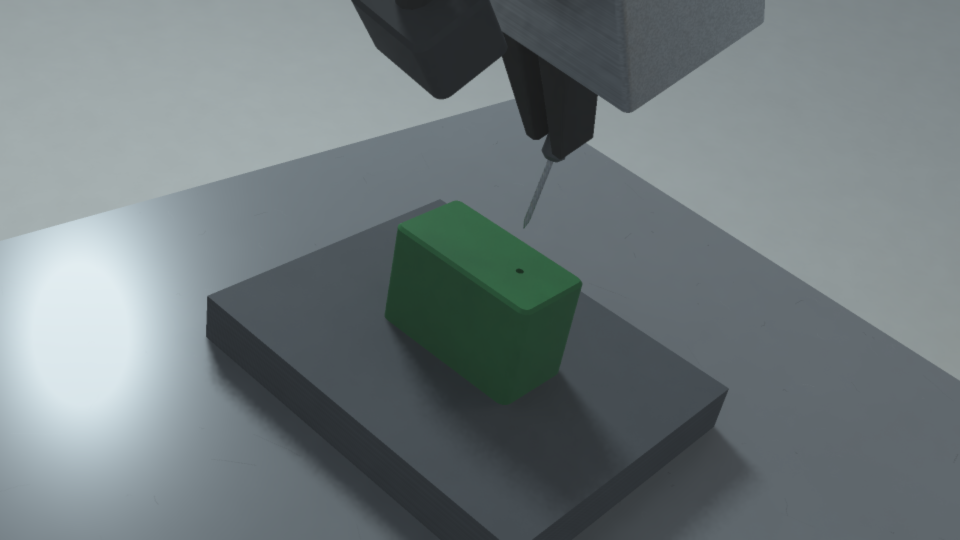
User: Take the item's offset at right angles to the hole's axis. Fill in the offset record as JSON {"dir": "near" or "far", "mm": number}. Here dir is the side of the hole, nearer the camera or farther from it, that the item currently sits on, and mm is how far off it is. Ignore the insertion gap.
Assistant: {"dir": "far", "mm": 4.4}
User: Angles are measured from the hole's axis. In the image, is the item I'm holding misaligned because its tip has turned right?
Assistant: No
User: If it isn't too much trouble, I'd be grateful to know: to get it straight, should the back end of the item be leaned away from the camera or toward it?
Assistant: Toward
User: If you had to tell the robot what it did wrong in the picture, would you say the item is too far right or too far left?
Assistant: I'd say it's too far left.
